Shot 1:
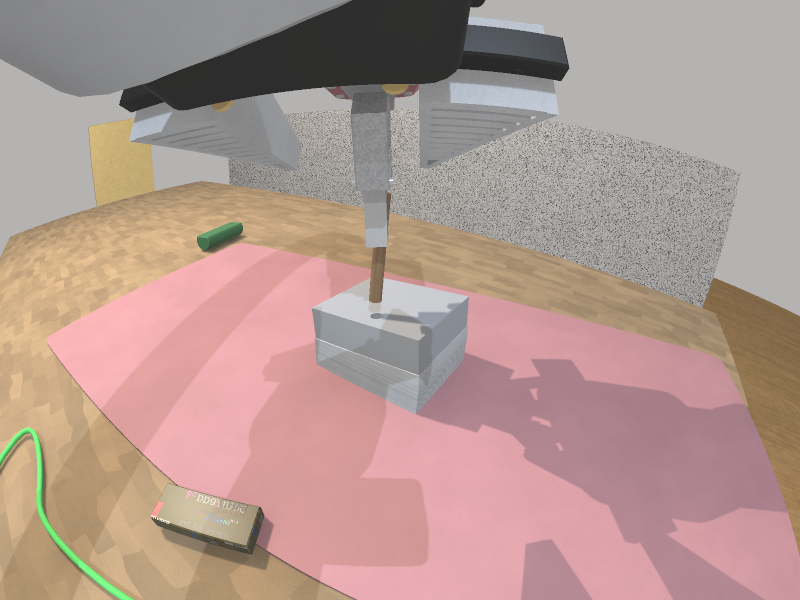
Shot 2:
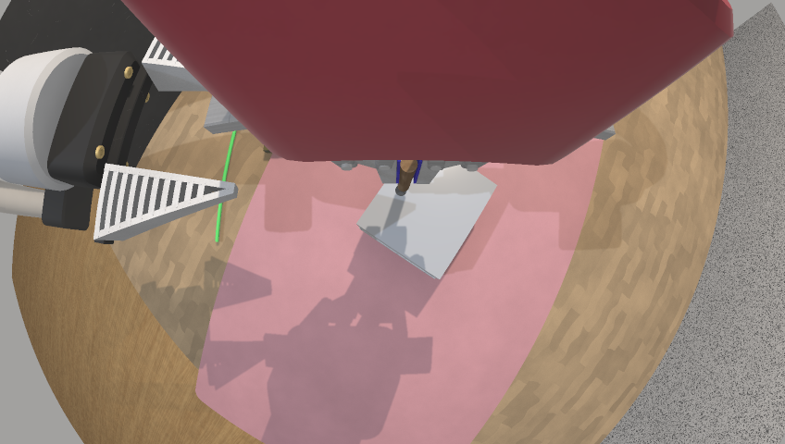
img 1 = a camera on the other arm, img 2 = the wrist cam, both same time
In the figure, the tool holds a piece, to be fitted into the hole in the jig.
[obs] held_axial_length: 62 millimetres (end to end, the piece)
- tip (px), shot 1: (375, 300)
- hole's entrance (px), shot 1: (376, 315)
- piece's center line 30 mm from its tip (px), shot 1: (379, 250)
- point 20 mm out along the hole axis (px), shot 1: (375, 284)
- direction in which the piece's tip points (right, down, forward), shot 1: [-0.09, 0.90, 0.43]
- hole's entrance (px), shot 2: (401, 190)
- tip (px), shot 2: (403, 186)
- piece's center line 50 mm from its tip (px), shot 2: (407, 169)
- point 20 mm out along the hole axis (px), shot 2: (401, 182)
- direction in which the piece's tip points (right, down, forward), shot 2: [0.00, 0.02, 1.00]
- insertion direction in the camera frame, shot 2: [0.00, 0.14, 0.99]
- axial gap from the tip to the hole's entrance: 9.5 mm
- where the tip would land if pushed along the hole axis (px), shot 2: (402, 189)
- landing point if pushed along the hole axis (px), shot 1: (376, 315)
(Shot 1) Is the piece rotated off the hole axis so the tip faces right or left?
left
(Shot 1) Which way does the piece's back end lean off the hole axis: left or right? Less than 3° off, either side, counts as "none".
right
